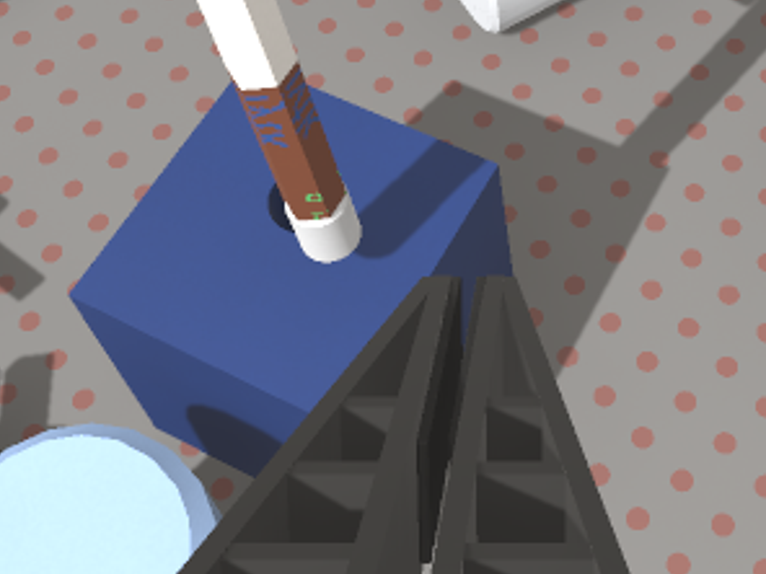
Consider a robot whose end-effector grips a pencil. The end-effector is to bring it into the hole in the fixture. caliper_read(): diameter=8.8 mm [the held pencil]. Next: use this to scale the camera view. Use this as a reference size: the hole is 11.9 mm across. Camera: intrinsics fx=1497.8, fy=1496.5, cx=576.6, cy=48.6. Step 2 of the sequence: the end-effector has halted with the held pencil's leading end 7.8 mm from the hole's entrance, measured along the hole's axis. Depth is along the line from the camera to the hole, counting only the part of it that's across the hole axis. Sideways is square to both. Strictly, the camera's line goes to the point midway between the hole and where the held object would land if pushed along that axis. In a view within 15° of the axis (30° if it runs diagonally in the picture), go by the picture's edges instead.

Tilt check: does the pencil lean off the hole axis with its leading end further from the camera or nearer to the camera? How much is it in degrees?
Nearer, 2°

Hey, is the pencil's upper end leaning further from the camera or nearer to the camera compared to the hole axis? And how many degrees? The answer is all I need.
Further, 2°

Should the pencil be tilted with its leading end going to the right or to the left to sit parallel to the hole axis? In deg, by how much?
Left, 2°

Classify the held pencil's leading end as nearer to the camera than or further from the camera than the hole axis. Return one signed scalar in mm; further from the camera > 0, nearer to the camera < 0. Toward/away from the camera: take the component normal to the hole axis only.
-13

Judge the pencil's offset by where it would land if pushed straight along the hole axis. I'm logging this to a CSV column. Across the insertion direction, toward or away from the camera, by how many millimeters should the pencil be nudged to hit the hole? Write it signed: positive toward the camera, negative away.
-13

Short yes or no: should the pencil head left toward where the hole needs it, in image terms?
Yes

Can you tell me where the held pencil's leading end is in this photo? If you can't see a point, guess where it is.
(332, 238)

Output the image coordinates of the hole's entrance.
(306, 199)

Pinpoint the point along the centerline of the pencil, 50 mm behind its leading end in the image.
(244, 19)

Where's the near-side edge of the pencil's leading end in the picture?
(338, 257)

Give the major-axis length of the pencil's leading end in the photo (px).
48 px

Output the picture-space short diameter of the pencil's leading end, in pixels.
39 px

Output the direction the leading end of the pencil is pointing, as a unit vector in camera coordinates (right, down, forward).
[0.08, 0.61, 0.79]

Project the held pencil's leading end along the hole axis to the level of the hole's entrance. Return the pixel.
(340, 264)
